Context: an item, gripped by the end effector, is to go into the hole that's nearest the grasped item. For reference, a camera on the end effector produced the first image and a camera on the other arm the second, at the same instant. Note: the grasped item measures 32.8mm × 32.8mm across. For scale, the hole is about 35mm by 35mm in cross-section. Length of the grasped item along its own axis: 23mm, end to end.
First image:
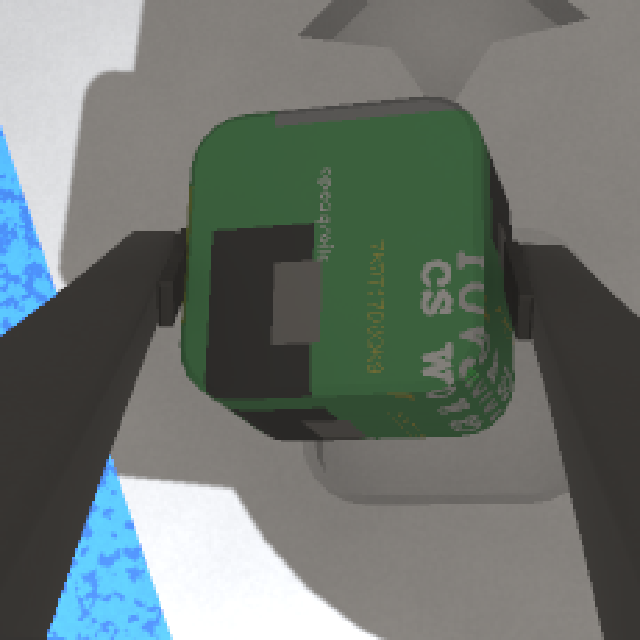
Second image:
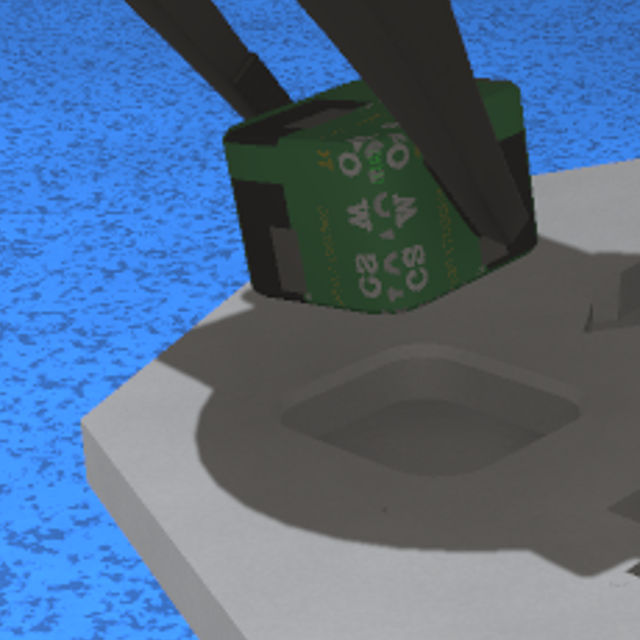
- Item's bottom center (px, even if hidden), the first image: (377, 306)
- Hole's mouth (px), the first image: (446, 361)
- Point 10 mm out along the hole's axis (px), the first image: (442, 335)
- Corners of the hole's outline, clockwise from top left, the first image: (318, 245), (574, 235), (588, 490), (312, 493)
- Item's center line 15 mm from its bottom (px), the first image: (346, 267)
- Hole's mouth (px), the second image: (430, 404)
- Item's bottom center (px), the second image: (395, 268)
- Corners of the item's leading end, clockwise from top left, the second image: (243, 293), (391, 226), (548, 244), (398, 318)
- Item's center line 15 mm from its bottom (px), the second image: (378, 164)
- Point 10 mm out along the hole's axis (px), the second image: (430, 340)
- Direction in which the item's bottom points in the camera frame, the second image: [0.16, 0.88, 0.45]
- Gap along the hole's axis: 18.7 mm
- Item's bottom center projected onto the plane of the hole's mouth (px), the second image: (396, 390)
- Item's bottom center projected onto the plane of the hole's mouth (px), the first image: (391, 357)
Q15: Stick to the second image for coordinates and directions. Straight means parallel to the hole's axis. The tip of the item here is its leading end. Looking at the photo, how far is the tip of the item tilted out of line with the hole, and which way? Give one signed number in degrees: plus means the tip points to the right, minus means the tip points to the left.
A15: 8.2°
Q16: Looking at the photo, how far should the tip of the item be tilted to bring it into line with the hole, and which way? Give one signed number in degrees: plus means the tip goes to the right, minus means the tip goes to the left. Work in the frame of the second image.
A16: -8.2°
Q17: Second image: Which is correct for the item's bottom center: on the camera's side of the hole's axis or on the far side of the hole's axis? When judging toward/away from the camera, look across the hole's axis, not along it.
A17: Far side
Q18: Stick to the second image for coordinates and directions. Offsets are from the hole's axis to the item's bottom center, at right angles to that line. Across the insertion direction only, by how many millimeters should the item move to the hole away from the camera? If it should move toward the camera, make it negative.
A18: -5.4 mm
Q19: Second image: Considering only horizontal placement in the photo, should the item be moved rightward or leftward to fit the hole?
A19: It should be moved rightward.
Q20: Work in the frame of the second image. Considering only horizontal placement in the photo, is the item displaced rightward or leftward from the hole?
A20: It's displaced leftward.
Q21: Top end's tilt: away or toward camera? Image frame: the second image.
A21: away
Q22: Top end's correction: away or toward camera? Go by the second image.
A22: toward
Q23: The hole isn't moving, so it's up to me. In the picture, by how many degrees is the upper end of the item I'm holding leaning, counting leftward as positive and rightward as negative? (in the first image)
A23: 8.2°
